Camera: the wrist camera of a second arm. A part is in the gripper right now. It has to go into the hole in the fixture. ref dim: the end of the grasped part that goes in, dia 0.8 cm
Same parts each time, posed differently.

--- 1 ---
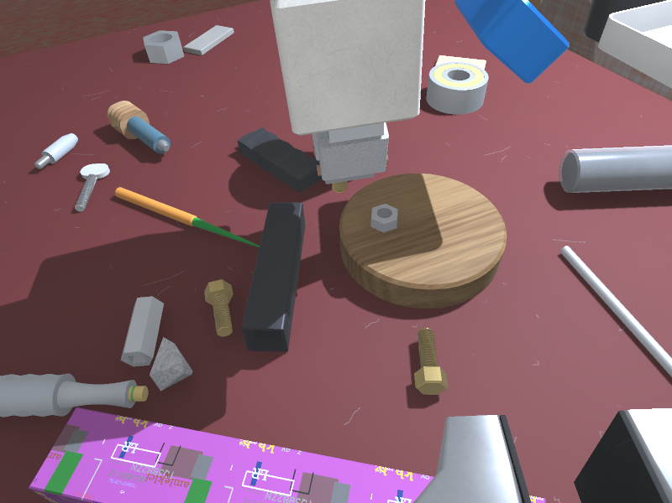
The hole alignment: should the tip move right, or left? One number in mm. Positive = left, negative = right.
-24.3
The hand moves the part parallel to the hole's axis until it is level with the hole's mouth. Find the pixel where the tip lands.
(340, 214)

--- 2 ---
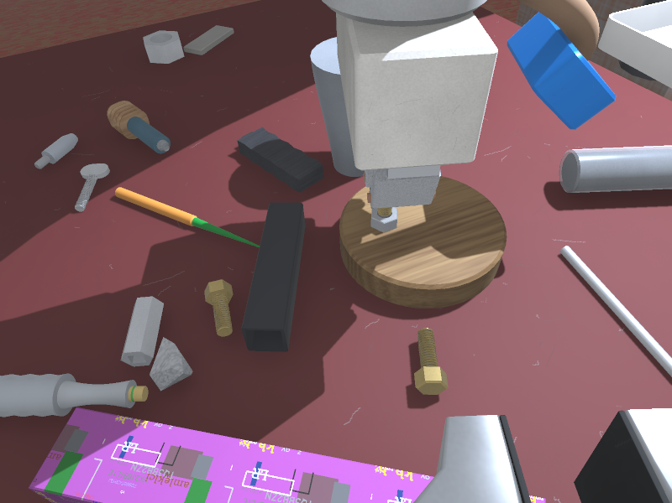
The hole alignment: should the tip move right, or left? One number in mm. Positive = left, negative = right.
0.0
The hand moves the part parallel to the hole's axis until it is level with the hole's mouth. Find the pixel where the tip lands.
(384, 212)

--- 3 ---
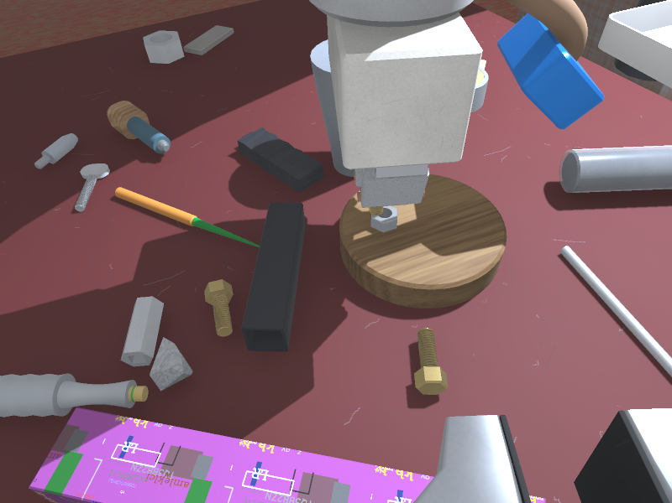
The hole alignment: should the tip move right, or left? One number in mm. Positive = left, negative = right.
-4.7
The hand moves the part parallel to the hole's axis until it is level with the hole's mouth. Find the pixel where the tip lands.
(376, 211)

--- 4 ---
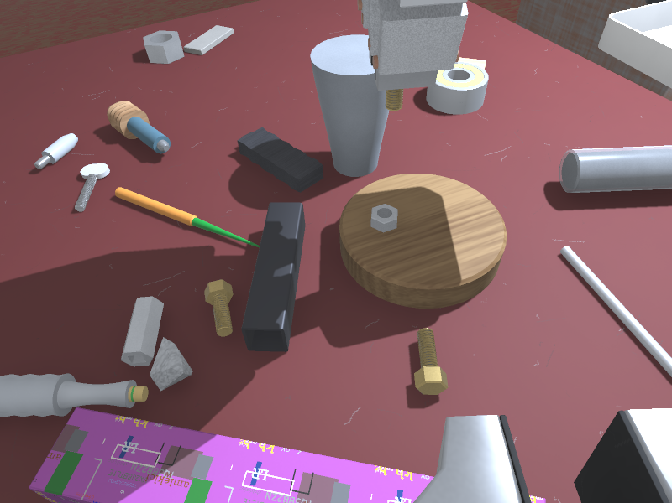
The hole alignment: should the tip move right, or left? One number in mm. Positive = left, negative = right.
1.5
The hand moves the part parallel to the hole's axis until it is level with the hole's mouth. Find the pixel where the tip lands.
(387, 210)

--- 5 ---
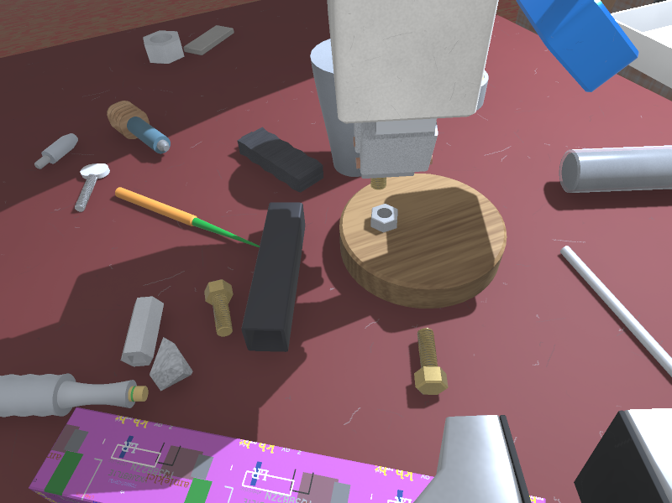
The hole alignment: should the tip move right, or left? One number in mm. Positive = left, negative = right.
-3.9
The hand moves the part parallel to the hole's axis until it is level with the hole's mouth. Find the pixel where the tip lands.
(376, 222)

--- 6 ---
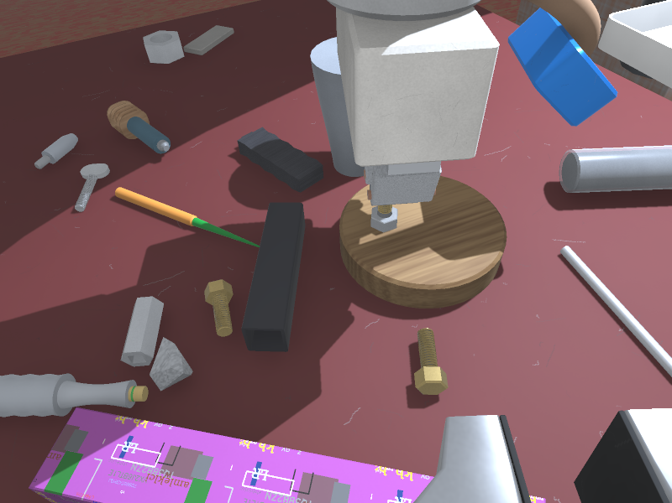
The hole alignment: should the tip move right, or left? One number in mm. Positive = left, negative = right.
0.0
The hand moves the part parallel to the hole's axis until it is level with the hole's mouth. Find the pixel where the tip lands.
(384, 212)

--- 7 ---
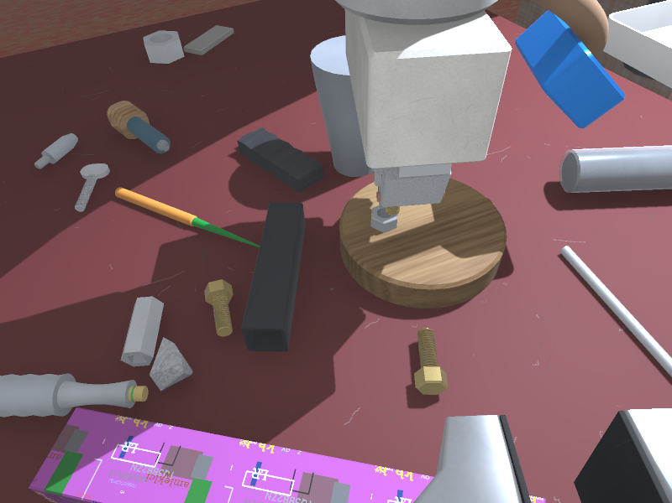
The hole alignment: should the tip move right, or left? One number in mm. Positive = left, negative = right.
4.2
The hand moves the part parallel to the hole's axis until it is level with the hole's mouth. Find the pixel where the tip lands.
(392, 212)

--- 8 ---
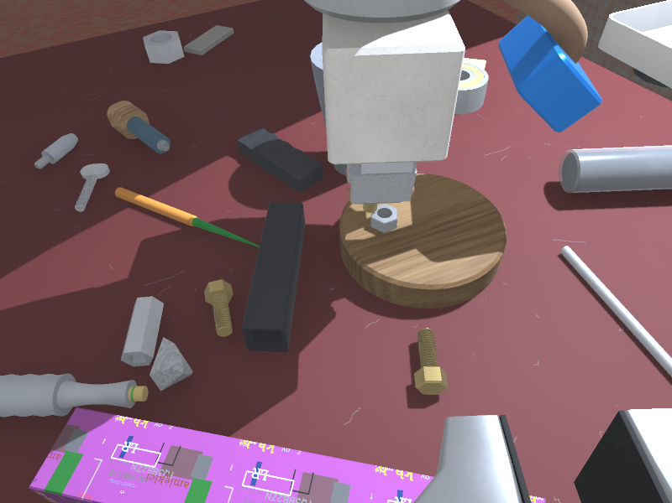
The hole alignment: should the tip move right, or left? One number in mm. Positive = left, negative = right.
-8.1
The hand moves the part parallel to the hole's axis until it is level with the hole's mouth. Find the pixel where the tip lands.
(369, 209)
